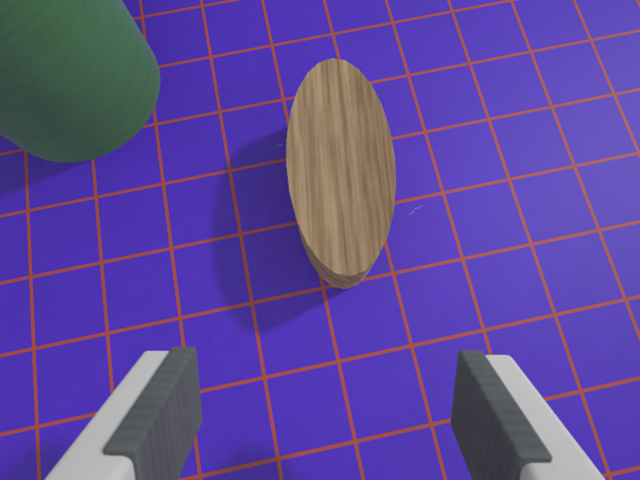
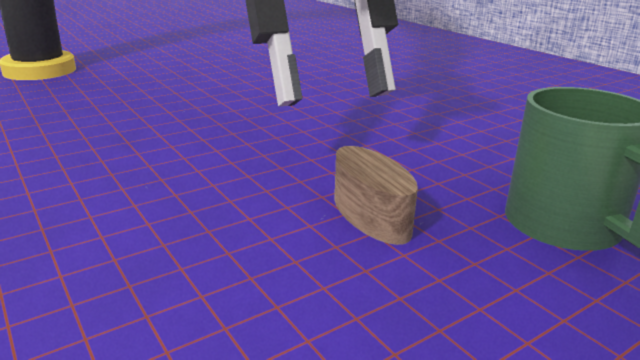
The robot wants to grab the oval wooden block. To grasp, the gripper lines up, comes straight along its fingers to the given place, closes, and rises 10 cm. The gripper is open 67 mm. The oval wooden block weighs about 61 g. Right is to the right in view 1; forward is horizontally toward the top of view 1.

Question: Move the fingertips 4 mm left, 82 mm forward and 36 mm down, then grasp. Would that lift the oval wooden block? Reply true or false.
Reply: true
